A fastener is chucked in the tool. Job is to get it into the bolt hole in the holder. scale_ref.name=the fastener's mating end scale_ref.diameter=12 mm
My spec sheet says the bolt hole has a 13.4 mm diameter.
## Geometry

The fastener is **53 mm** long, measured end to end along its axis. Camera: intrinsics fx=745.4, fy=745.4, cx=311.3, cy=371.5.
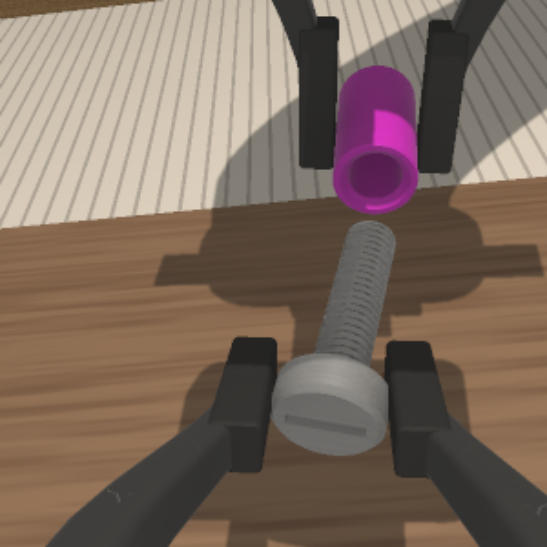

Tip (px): [371, 239]
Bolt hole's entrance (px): [375, 181]
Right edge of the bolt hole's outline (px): [402, 181]
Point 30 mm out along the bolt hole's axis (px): [373, 265]
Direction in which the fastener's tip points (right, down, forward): [0.21, -0.77, 0.60]

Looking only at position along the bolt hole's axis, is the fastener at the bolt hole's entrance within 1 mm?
No
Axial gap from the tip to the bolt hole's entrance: 17.8 mm
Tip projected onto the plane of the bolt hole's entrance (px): [372, 191]
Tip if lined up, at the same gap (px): [374, 229]

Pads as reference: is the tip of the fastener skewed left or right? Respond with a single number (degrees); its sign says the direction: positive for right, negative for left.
+10

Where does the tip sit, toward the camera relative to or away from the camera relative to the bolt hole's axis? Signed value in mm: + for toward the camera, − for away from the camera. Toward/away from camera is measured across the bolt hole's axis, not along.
-3.0

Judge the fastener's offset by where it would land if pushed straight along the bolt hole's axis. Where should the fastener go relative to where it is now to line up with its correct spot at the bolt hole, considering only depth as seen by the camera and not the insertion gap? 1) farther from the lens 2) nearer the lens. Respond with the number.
2

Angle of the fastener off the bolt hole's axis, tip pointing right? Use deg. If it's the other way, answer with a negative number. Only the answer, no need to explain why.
+9

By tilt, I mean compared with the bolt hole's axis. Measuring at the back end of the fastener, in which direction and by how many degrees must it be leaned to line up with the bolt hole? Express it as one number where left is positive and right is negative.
-9°
